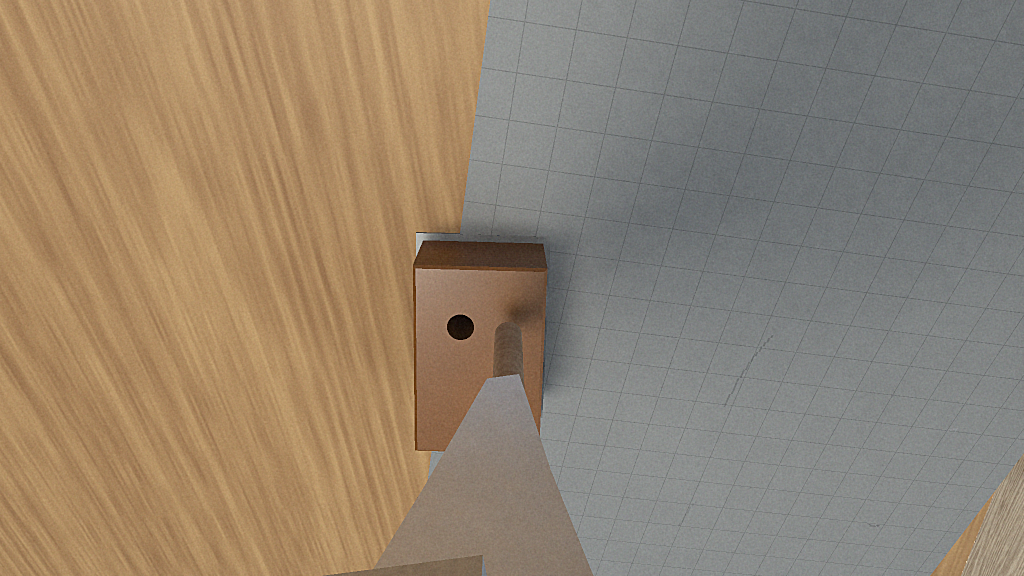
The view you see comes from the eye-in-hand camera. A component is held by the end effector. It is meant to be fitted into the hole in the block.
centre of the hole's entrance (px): (460, 327)
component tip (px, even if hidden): (508, 333)
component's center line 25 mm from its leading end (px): (508, 368)
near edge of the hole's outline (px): (461, 314)
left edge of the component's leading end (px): (497, 332)
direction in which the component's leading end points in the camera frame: [0.00, -0.31, 0.95]
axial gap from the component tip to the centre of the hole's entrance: 11.7 mm
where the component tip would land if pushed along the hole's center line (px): (508, 319)
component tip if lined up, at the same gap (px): (458, 341)
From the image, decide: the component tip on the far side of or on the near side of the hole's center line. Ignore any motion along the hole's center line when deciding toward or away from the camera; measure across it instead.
near side
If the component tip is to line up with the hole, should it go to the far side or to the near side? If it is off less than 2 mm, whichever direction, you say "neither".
far side
